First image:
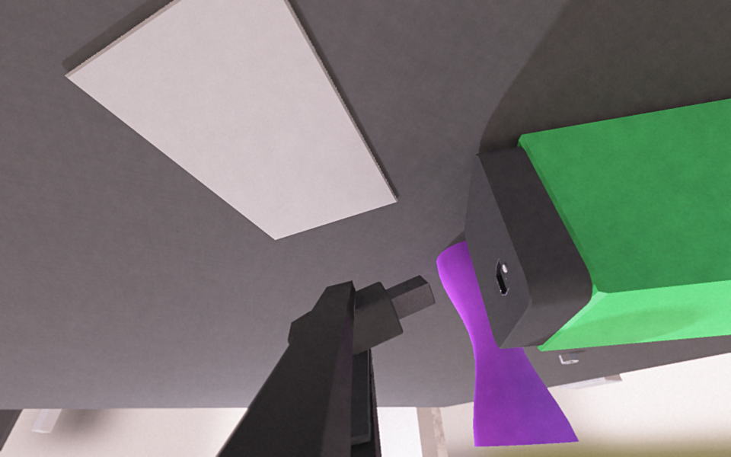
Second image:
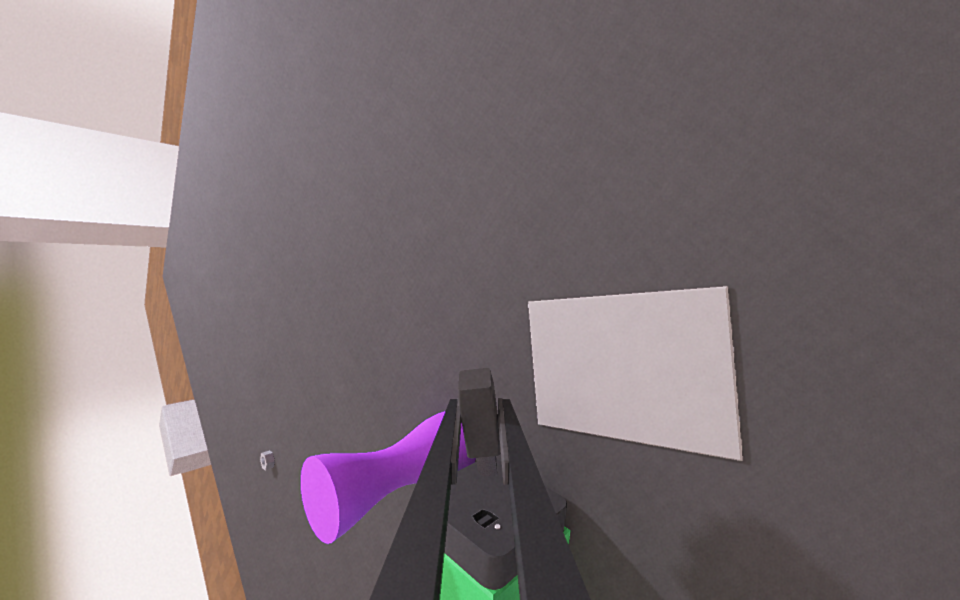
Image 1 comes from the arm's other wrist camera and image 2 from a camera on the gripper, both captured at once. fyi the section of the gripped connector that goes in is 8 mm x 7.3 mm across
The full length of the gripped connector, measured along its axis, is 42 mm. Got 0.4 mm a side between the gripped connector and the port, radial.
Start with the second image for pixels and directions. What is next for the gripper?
Swing the gripped connector's tail end 10.6° right and 15.1° away from the camera, pivoting on its tip. Roll it 43.4° clockwise, as seen from its tail end. Shift the gripped connector 0.7 mm right. Then push it straight in.
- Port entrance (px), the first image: (501, 279)
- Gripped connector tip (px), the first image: (428, 289)
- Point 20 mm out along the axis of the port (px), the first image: (431, 287)
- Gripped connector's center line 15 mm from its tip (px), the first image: (382, 309)
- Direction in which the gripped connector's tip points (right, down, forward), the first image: [0.92, -0.38, 0.08]
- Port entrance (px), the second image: (484, 517)
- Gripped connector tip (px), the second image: (487, 468)
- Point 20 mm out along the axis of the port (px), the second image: (489, 471)
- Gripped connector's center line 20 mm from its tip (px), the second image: (481, 427)
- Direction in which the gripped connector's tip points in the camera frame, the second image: [0.12, 0.92, 0.38]
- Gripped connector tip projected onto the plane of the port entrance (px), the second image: (482, 516)
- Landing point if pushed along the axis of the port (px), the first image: (500, 280)

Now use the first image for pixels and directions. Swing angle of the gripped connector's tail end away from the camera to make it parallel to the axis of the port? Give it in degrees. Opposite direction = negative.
8.4
